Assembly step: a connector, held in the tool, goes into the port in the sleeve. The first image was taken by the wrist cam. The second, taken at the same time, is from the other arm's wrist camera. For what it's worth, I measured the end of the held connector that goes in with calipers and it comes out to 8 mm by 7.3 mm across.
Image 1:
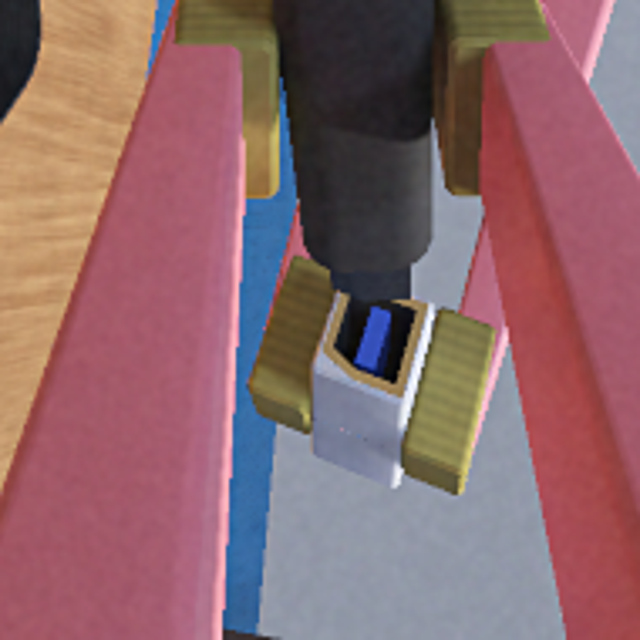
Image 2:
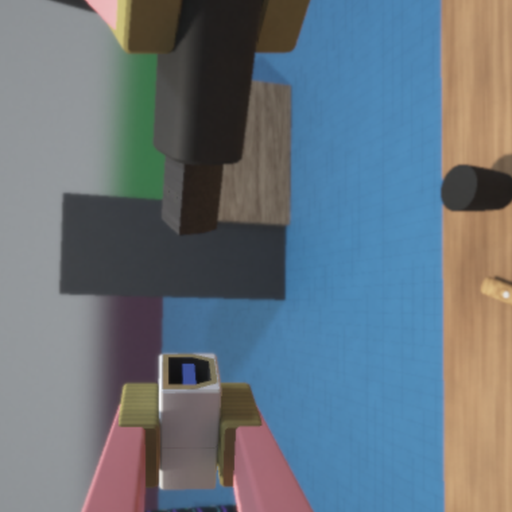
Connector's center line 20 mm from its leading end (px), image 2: (200, 101)
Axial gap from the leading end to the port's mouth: 26.3 mm

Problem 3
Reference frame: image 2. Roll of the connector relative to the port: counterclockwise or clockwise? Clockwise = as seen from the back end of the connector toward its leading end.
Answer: Counterclockwise

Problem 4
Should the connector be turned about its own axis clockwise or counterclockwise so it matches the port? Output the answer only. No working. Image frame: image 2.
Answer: Clockwise
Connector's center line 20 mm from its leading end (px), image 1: (362, 142)

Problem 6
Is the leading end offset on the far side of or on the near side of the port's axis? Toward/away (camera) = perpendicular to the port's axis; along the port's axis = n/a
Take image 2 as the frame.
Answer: Far side
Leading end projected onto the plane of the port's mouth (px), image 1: (362, 377)
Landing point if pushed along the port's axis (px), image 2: (187, 355)
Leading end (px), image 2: (189, 226)
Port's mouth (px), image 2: (189, 370)
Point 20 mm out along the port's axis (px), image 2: (191, 272)
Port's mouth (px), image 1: (373, 334)

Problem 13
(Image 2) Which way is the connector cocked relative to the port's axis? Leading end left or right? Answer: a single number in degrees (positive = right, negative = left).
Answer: -3
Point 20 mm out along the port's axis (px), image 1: (379, 245)
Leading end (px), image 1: (369, 259)
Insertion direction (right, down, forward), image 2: [-0.01, 0.90, 0.44]
